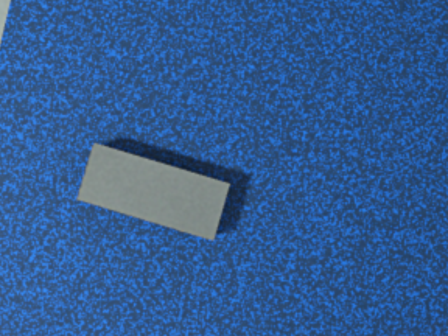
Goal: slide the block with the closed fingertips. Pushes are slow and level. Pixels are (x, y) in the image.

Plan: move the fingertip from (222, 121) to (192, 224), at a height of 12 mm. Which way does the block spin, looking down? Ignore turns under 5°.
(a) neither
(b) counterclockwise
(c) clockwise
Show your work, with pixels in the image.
In the image, it goes mostly down.
The center of mass is at (150, 192).
The push's line passes right of the center of mass.
Pushing down, right of the center of mass, turns it clockwise.
Answer: c
